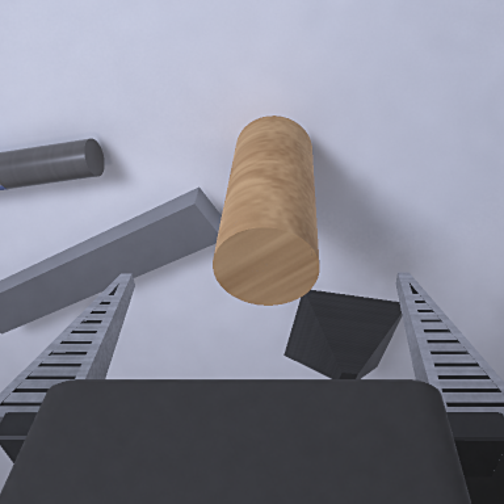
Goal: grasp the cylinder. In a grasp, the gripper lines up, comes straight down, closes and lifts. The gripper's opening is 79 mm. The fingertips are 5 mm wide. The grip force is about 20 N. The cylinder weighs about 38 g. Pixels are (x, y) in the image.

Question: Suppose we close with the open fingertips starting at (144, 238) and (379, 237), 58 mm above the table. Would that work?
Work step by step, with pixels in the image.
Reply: Way in: clear.
The fingers overlap it by 15 mm from their tips.
Width at the pads: 33 mm
Once gripped, the pads press on it head-on.
Weight: about 38 g
Center of mass: (270, 200), 0 mm horizontally from the middle of where it's gripped
The pads can hold that.
Answer: Yes
